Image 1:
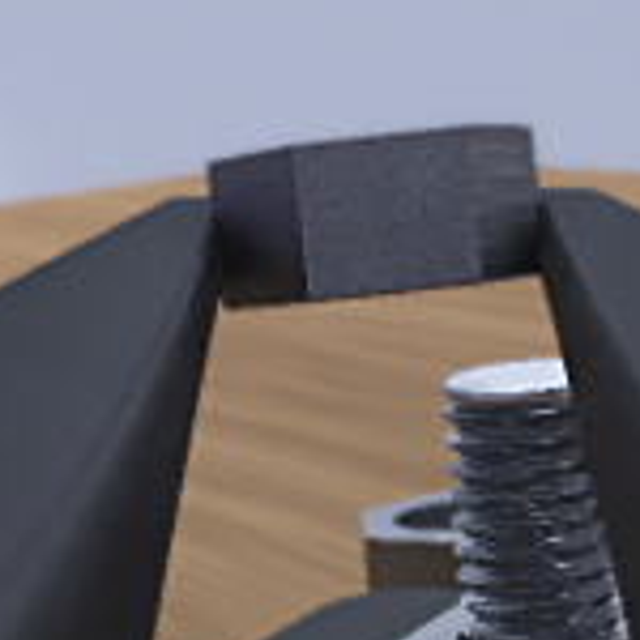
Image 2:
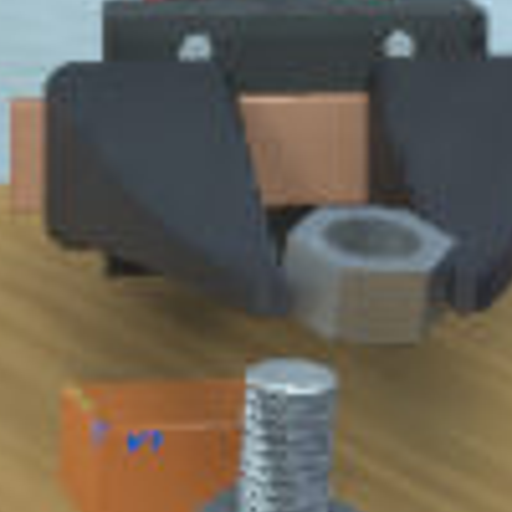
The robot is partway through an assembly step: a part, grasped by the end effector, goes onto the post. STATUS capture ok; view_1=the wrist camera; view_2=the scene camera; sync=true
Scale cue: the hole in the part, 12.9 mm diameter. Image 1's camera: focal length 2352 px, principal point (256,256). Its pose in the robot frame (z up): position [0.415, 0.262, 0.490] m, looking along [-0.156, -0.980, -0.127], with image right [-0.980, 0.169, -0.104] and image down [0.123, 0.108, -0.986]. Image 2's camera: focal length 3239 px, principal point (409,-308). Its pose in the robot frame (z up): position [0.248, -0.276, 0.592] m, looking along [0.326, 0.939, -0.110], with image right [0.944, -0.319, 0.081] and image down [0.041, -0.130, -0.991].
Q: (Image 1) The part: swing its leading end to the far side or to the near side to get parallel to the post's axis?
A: Far side

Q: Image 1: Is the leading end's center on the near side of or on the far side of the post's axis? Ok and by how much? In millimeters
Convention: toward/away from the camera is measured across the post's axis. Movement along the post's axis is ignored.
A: 4.4 mm to the near side
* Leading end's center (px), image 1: (386,293)
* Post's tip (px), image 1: (524,376)
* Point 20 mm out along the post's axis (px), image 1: (498,88)
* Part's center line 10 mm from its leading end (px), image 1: (369,146)
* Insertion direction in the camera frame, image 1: [0.10, 0.99, 0.13]
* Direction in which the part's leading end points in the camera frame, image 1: [0.11, 0.99, -0.01]
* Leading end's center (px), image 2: (363,311)
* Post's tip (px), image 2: (293,373)
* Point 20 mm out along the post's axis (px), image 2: (305,221)
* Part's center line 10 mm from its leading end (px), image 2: (372,239)
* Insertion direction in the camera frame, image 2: [-0.08, 0.99, 0.11]
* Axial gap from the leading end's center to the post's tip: 7.3 mm
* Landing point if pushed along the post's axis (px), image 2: (359,366)
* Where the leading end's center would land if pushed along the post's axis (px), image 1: (396,399)
